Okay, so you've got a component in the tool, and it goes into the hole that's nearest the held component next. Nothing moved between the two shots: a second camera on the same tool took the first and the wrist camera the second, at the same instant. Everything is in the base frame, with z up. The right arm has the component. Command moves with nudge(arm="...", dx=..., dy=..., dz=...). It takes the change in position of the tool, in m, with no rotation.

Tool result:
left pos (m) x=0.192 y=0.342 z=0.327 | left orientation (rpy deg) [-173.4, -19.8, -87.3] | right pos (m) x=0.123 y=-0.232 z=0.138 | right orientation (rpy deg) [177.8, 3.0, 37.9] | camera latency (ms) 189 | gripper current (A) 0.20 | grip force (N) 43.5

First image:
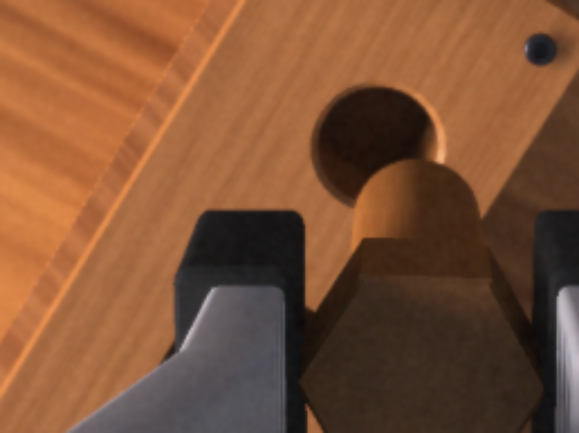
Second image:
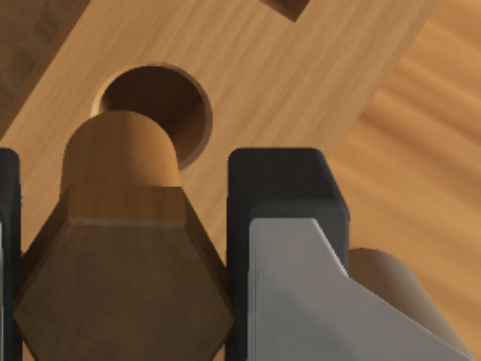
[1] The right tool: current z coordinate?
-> 0.138 m
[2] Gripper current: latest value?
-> 0.20 A
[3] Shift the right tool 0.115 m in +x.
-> nudge(arm="right", dx=0.115, dy=0.000, dz=0.000)
